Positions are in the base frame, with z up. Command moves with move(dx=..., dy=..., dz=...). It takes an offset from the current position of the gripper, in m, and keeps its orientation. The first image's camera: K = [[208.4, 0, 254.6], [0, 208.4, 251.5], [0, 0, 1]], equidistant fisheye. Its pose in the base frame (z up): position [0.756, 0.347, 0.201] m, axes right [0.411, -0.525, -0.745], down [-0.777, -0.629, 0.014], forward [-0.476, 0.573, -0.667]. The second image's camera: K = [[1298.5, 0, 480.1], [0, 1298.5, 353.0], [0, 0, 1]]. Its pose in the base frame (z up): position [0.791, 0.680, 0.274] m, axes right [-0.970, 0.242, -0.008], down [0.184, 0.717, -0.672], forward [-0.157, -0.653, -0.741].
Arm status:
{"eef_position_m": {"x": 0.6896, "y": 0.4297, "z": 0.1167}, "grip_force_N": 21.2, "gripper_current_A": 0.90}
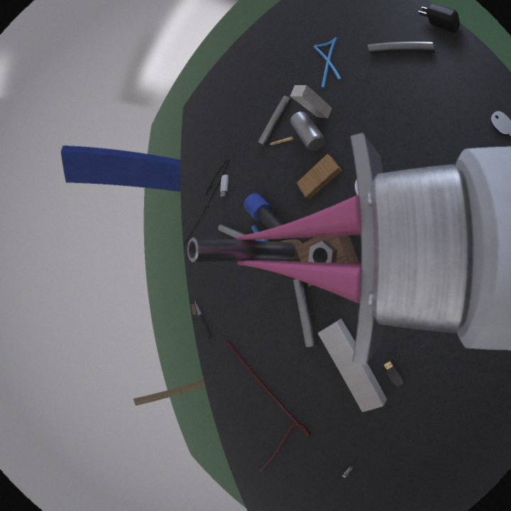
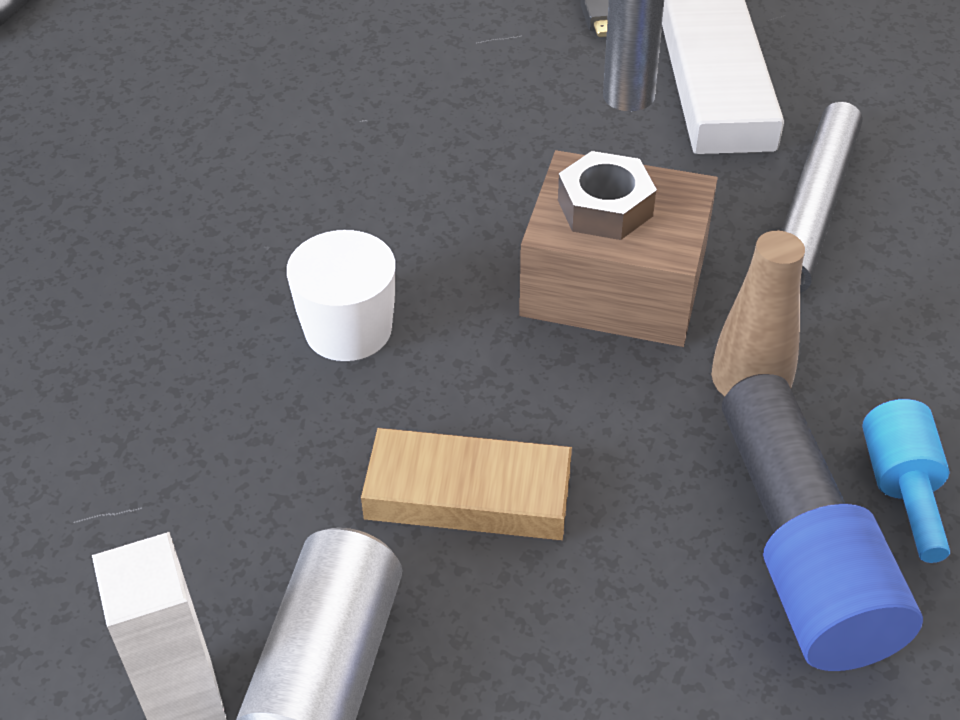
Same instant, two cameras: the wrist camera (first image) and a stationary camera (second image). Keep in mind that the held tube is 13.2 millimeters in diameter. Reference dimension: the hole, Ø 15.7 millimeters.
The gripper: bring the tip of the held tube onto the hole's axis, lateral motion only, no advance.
move(dx=0.0004, dy=-0.0090, dz=0.0000)
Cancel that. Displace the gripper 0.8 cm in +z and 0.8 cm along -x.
move(dx=-0.0080, dy=0.0000, dz=0.0080)
